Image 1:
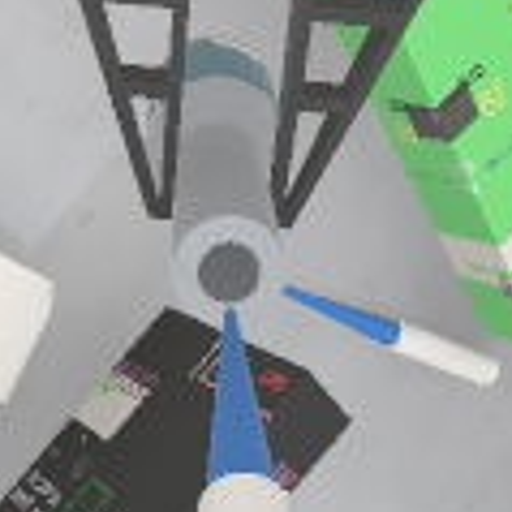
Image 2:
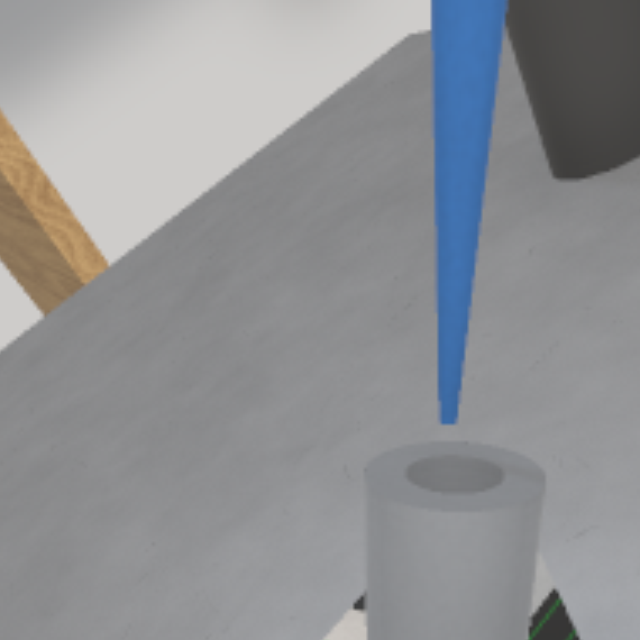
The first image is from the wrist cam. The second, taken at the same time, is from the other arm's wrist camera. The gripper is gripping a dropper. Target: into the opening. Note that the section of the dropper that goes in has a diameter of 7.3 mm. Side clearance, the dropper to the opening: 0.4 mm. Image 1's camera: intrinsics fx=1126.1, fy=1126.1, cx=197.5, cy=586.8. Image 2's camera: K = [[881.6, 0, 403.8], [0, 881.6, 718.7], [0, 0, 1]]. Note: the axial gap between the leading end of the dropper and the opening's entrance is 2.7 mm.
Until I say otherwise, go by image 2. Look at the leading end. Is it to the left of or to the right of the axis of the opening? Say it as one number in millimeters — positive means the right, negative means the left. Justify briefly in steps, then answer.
Leading end at (447, 422), opening at (454, 473)
Gap along the axis ≈ 2.7 mm
Pushed straight in, it lands at (446, 453)
Its miss has a component of 9.3 px to the left
Scale that way ≈ 12.16 px/mm
Offset = 9.3 / 12.16 = 0.8 mm
So: -0.8
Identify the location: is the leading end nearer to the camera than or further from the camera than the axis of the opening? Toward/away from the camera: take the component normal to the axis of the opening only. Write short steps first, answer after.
Image 2: leading end at (447, 422), opening at (454, 473)
Image 1: leading end at (230, 313), opening at (229, 272)
Let g be the gap along the axis, d the offset away from image 2's camera, and s the offset to the right in image 2
s ≈ -0.8 mm
In image 2 it looks 4.1 mm out along the axis: 0.93 g + 0.37 d = 4.1
In image 1 it looks 5.0 mm out along the axis: 0.34 g + 0.91 d - 0.24 s = 5.0
Solving: g = 2.7 mm, d = 4.3 mm
So: further
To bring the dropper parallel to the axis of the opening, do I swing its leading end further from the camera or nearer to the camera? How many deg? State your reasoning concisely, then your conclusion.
If it were straight, the dropper would be seen about 71° from end-on
It's seen about 73° from end-on
Its rear end leans 73 - 71 = 2° further from the camera, so its leading end points nearer to the camera
So: further, 2°
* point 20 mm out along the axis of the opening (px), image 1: (235, 335)
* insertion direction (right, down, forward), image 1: [-0.01, -0.58, 0.82]
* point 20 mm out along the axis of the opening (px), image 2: (469, 184)
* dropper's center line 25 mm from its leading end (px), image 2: (467, 39)
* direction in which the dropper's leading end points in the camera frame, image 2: [-0.02, 0.81, 0.59]
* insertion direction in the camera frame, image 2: [-0.01, 0.79, 0.61]
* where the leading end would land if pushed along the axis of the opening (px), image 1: (229, 305)
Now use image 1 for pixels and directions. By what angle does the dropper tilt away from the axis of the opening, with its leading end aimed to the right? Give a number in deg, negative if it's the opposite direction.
+1
